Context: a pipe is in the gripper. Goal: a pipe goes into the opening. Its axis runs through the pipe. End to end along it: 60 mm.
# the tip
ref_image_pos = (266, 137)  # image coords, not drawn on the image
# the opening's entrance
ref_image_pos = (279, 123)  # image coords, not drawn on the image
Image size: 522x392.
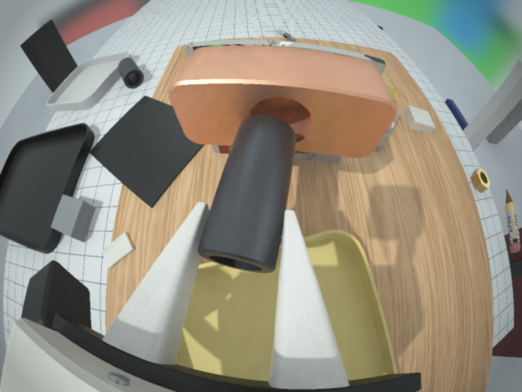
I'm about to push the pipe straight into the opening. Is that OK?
No. Swing the pipe's tail end 5 deg right and 3 deg away from the camera, pivoting on its tip. Shift the pipe 6 mm right and 3 mm towards the camera. Then guide it straight in.
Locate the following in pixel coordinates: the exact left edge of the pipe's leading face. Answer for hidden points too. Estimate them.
(238, 132)
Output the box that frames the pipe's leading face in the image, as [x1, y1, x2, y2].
[238, 114, 296, 155]
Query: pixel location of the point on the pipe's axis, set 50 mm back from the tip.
(241, 238)
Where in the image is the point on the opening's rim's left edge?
(248, 120)
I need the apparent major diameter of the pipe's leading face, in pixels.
59 px
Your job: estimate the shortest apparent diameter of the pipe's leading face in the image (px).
40 px
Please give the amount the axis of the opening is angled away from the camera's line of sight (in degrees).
46 deg
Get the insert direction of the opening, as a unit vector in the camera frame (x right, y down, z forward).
[0.11, -0.91, 0.41]
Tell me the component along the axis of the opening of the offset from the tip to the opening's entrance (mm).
7 mm
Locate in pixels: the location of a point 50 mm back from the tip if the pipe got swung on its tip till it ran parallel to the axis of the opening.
(254, 242)
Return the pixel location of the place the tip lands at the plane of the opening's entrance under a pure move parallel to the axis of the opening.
(267, 126)
